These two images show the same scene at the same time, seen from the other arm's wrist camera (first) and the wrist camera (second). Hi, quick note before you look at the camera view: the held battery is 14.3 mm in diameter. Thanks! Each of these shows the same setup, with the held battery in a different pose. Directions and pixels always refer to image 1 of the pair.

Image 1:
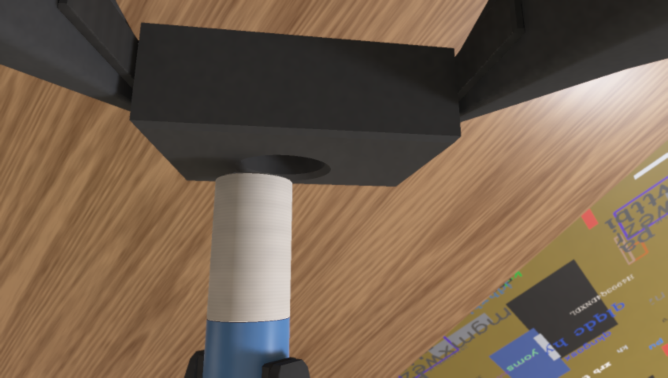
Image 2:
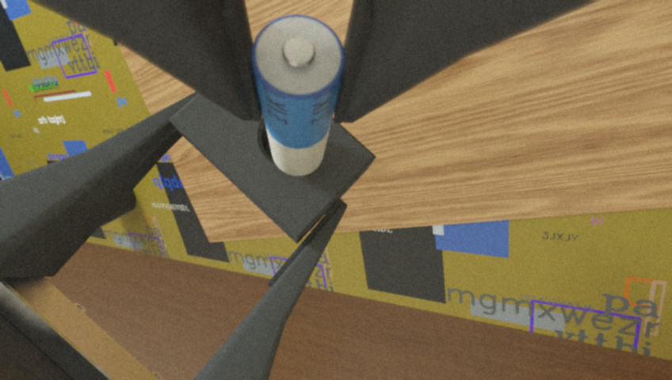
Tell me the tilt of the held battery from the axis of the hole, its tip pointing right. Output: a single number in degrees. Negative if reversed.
0

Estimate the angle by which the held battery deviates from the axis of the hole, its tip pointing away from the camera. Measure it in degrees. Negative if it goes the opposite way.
0

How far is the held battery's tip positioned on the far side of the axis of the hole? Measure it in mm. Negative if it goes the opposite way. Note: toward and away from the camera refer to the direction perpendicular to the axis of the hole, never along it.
-2

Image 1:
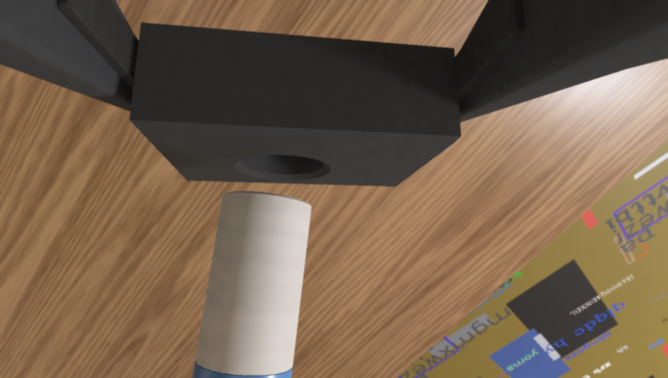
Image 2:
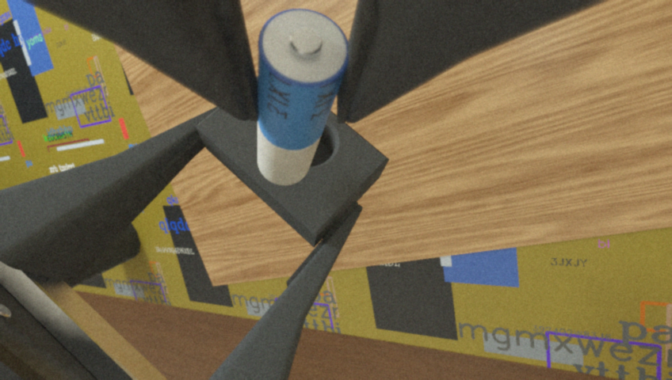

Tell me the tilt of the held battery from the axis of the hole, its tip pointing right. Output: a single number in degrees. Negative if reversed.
6

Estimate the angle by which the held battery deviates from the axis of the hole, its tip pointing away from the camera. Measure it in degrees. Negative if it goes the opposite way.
-2

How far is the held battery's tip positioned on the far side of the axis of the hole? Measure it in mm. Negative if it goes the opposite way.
-13

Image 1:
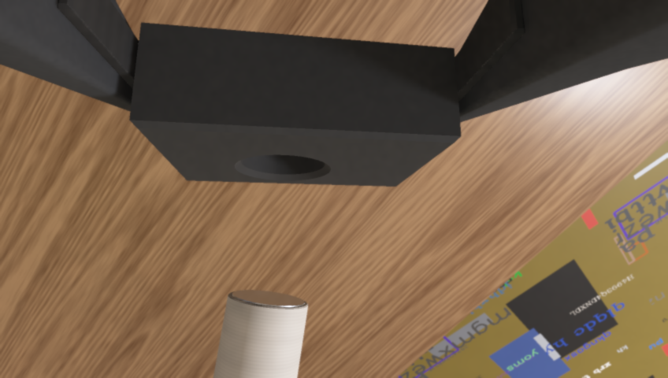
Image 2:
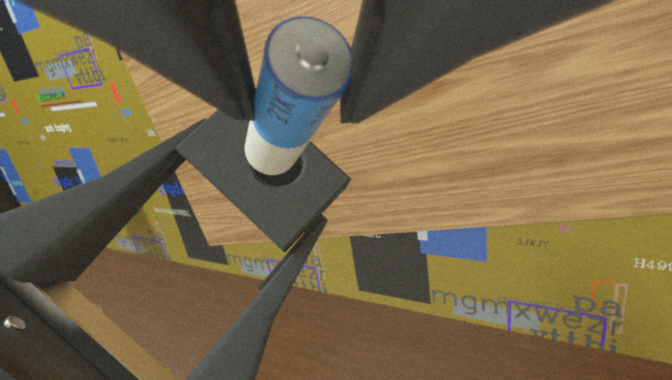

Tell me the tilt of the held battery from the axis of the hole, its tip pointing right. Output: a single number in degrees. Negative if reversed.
8

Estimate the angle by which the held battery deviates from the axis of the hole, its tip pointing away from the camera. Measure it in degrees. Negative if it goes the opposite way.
-7

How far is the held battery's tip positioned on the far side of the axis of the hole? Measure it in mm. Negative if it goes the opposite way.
-3

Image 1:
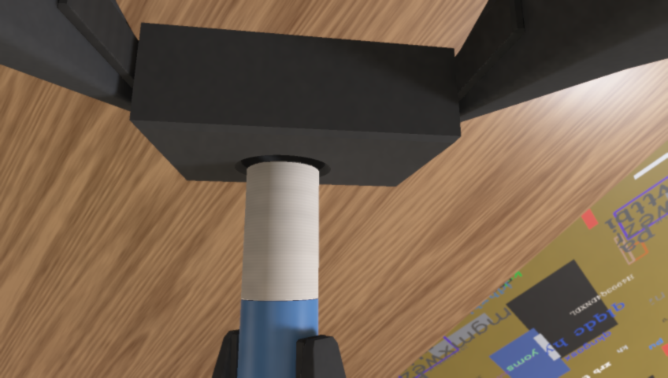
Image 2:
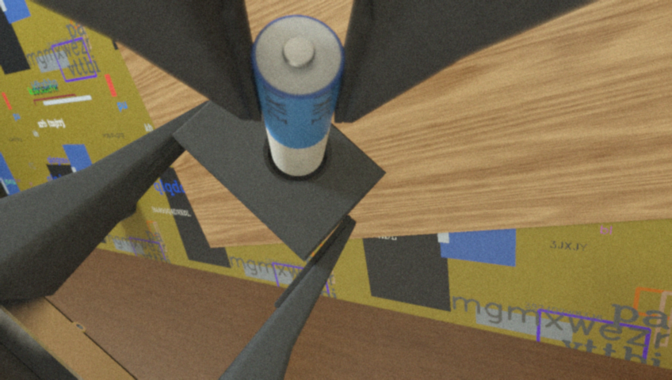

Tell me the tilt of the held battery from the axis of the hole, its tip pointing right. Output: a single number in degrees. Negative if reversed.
0

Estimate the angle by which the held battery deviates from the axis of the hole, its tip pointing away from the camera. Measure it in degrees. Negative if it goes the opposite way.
0

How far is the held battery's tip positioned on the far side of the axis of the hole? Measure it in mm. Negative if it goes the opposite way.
0

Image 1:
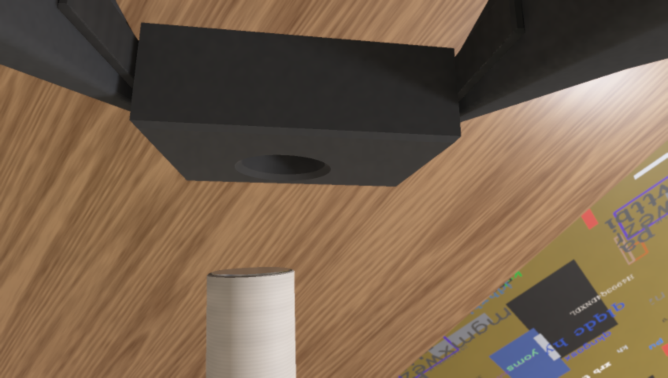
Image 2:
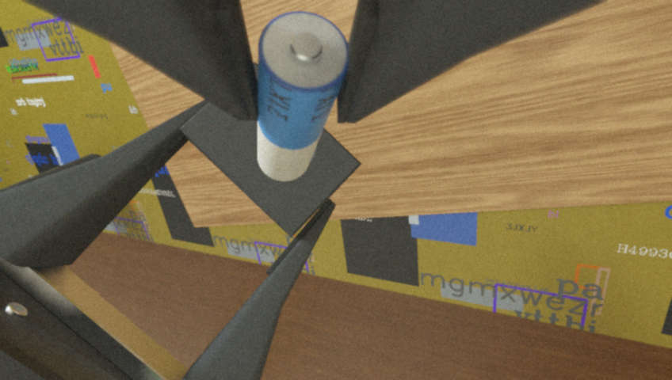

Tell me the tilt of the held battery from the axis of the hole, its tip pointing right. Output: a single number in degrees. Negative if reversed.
-2

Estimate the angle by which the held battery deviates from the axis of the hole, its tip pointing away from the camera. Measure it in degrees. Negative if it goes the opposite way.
-6

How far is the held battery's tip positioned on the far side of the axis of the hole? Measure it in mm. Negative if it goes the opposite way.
-8
